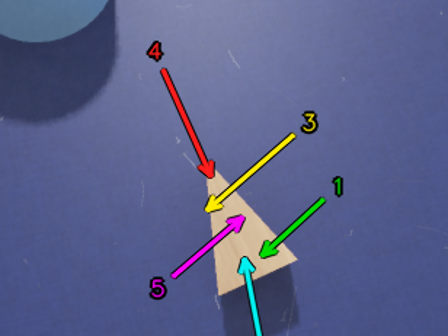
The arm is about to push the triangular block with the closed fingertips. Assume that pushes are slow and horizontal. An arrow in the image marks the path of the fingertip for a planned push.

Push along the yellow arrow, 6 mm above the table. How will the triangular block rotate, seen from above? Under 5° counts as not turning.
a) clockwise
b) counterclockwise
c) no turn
b
